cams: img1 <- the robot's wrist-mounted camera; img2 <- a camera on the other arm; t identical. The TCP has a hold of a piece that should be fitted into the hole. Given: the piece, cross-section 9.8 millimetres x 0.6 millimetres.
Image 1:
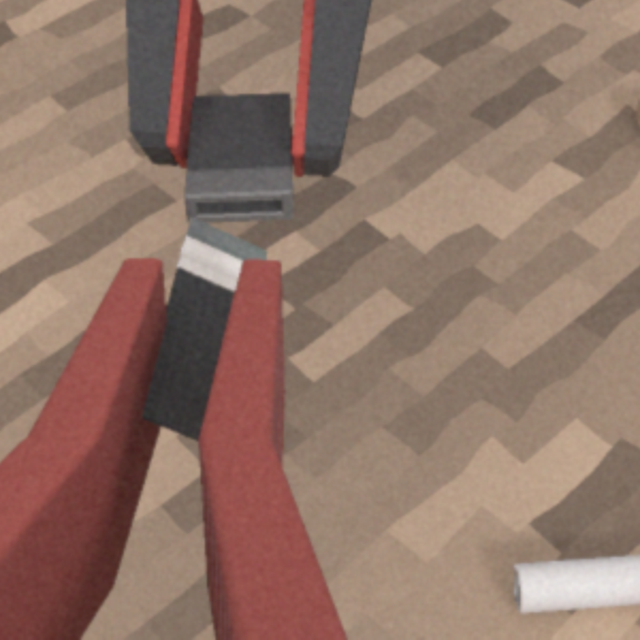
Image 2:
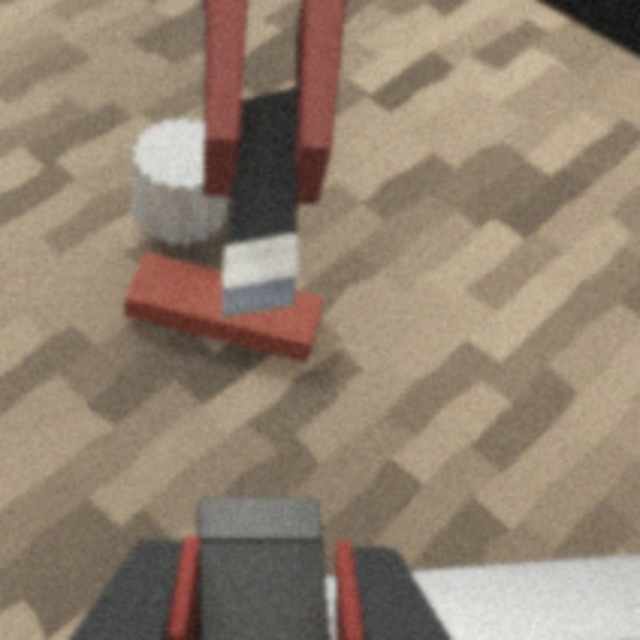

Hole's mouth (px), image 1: [239, 208]
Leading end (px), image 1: [228, 236]
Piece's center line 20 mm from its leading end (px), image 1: [205, 342]
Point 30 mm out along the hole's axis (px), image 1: [234, 372]
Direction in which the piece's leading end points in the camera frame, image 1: [0.00, -0.49, 0.87]
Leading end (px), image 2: [258, 311]
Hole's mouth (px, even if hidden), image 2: [257, 506]
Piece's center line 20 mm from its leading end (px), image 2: [264, 176]
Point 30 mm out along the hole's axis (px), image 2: [245, 294]
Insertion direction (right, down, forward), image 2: [0.04, 0.68, -0.73]
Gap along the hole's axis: 19.4 mm
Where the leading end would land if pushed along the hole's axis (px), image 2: [267, 457]
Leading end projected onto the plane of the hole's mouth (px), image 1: [232, 138]

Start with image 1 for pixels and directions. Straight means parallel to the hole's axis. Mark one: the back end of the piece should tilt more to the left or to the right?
right

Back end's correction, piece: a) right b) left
a

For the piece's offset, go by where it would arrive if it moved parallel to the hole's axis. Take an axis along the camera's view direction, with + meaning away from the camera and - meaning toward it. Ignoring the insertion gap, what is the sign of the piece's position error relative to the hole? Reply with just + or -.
-

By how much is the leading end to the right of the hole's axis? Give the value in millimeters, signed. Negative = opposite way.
-1.2

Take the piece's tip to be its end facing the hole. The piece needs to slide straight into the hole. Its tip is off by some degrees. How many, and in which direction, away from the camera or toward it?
6 degrees, away from the camera.

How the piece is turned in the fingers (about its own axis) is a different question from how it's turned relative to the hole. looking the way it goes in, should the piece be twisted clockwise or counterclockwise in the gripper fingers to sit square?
counterclockwise

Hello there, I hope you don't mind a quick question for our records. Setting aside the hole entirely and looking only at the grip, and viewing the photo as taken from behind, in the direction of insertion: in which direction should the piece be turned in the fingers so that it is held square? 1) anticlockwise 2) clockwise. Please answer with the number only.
1

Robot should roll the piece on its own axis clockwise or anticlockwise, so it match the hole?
anticlockwise

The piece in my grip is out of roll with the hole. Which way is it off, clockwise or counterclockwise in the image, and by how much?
Clockwise, by 29°.

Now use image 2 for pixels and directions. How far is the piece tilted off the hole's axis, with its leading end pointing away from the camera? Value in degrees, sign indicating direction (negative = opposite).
6

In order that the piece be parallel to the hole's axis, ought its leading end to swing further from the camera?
No
